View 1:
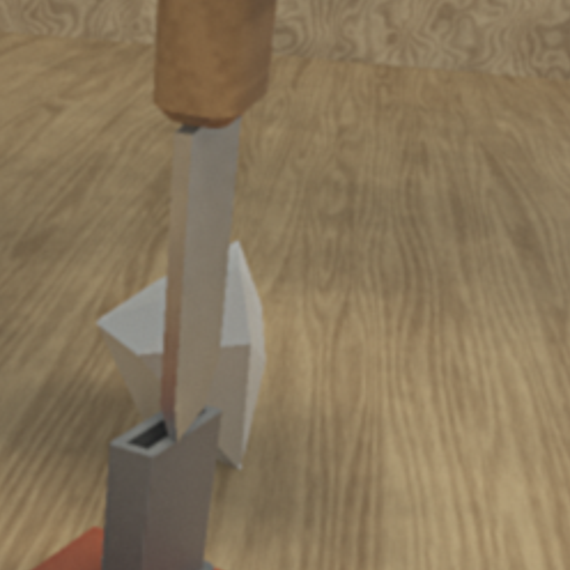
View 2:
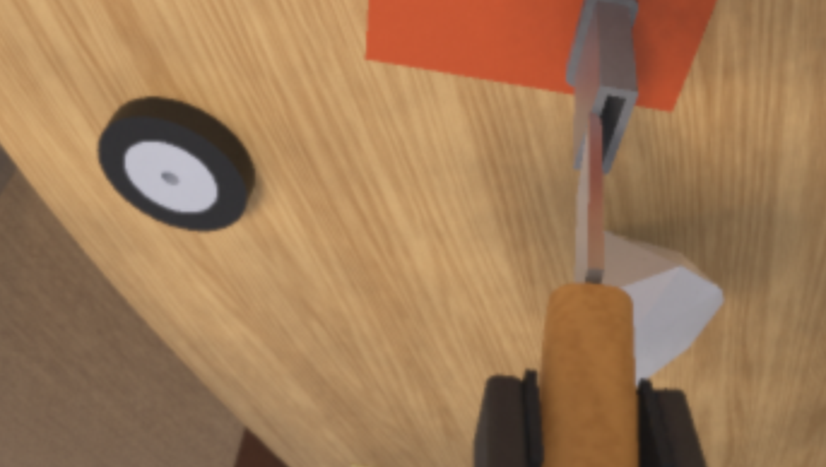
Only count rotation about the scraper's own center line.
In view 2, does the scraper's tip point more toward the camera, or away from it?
away

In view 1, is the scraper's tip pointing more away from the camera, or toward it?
away

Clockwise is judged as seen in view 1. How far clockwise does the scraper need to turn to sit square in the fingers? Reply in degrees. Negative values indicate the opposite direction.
+6
